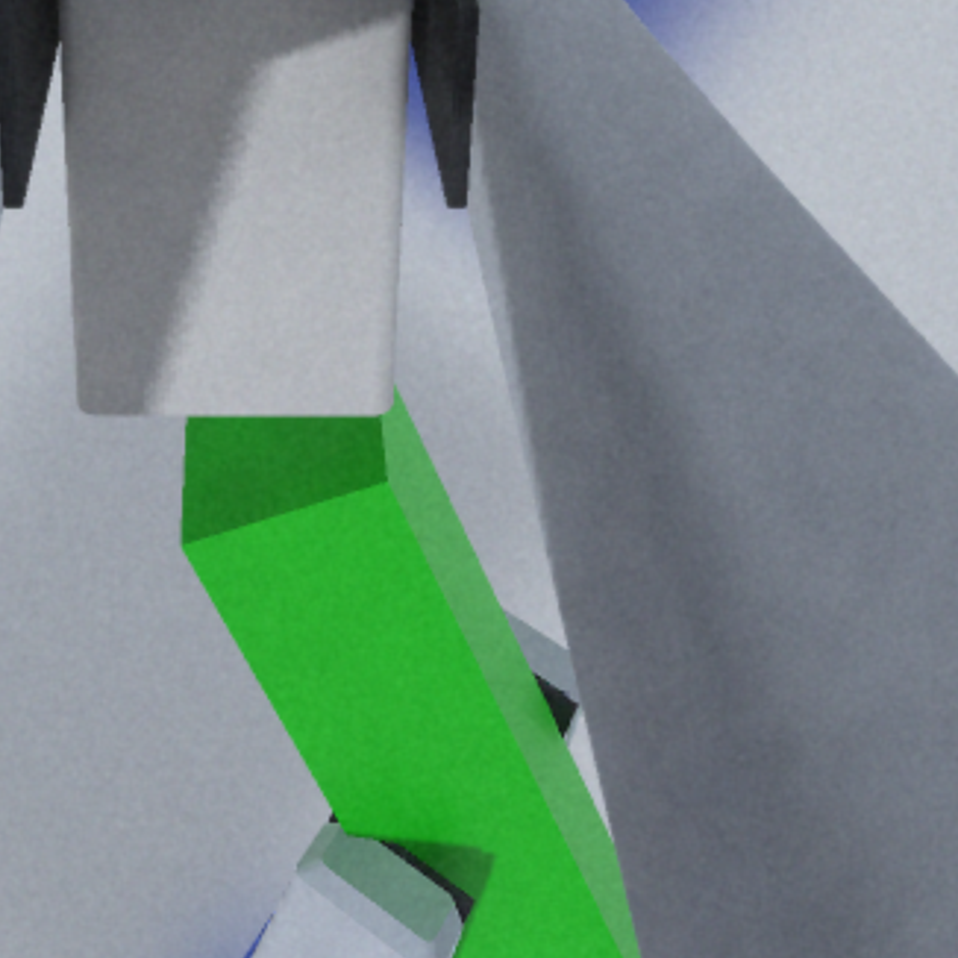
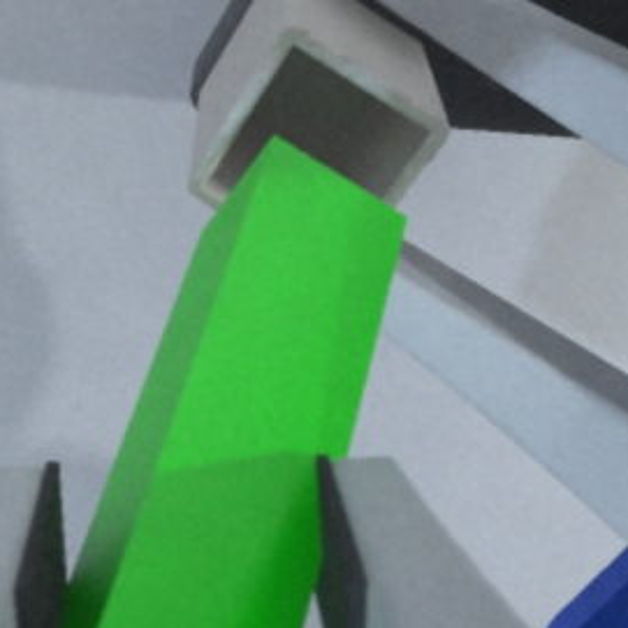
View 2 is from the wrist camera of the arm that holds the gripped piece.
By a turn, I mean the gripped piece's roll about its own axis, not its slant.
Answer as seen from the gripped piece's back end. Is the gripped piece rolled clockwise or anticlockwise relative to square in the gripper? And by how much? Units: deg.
clockwise, 27.7°
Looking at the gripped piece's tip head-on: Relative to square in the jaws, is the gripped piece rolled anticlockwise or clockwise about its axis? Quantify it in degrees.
anticlockwise, 27.7°
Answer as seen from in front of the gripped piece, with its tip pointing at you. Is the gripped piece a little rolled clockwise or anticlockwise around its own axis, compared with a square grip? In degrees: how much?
anticlockwise, 27.7°
